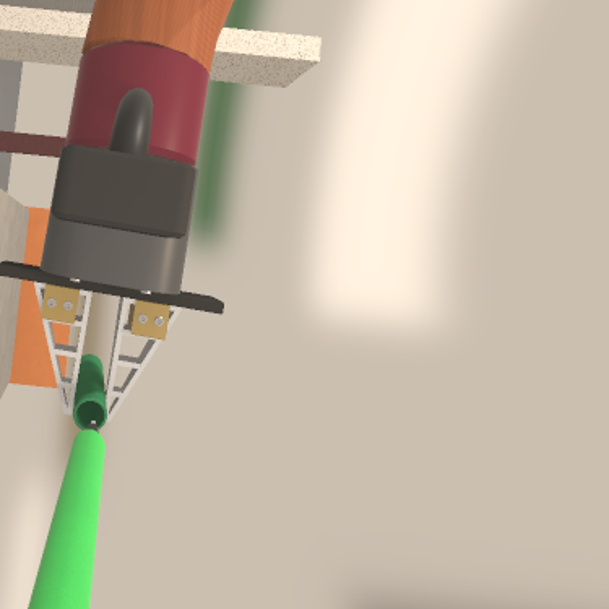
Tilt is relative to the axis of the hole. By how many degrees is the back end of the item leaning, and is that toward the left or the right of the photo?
4°, toward the left.
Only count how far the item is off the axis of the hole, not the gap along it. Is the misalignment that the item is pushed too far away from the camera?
No
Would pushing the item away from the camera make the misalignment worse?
No
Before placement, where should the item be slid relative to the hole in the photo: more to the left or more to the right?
It should be slid more to the left.
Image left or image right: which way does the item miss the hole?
Image right
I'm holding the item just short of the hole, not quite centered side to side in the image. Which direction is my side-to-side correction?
Leftward.
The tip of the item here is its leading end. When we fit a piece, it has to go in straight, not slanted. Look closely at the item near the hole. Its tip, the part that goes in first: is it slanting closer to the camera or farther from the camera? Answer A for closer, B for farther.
B
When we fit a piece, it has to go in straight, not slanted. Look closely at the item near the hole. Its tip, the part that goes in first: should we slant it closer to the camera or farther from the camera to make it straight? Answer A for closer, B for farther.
A
